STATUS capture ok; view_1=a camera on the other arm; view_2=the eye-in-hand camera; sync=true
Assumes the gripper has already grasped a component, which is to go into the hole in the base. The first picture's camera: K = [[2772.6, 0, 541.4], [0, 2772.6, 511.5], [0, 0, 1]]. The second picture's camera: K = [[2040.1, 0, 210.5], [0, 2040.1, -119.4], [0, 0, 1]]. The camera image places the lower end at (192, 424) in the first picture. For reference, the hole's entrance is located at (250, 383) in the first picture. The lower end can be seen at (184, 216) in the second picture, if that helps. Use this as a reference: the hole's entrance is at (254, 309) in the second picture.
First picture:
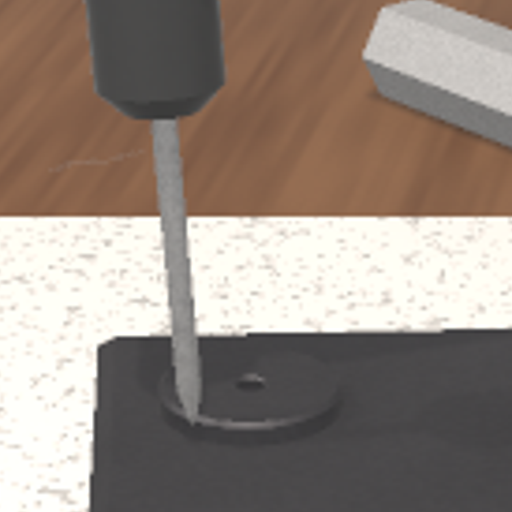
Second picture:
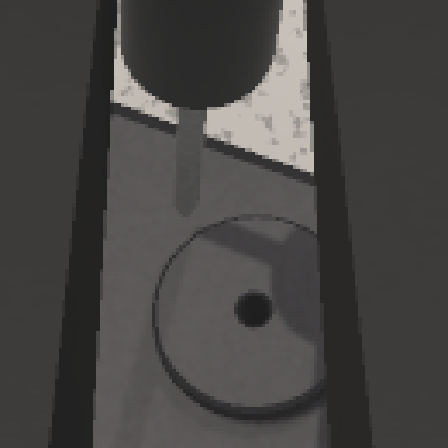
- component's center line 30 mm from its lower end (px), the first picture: (158, 64)
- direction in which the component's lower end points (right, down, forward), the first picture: [0.04, 0.92, 0.39]
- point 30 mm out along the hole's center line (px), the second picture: (228, 140)
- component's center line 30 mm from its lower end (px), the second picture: (198, 27)
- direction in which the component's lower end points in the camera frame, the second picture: [-0.04, 0.54, 0.84]
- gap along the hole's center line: 0 mm
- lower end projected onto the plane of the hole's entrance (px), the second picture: (184, 217)
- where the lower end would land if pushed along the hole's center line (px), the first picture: (192, 426)
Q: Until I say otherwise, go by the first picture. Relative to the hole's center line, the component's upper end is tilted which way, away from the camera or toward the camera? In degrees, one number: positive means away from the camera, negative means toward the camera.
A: 6
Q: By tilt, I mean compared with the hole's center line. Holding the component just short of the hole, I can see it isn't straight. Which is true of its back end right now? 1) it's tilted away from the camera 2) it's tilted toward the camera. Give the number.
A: 1
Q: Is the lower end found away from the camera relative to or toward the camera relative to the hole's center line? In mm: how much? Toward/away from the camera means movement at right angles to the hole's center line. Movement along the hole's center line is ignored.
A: toward, 8 mm
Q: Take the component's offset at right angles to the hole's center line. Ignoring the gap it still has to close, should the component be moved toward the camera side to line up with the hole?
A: No
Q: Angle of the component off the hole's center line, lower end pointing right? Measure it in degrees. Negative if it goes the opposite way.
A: 3
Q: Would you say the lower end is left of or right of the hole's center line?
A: left
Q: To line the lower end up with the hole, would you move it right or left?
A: right
